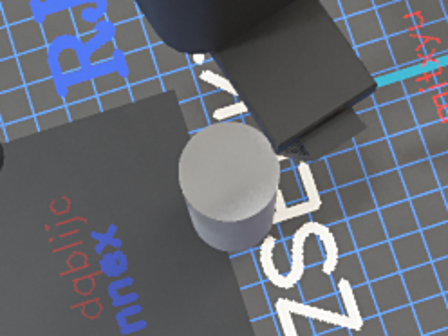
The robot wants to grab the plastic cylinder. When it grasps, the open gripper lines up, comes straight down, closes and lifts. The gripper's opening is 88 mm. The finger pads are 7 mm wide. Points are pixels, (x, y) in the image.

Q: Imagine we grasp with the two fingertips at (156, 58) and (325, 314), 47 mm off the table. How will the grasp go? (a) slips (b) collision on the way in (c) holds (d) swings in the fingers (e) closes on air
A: c
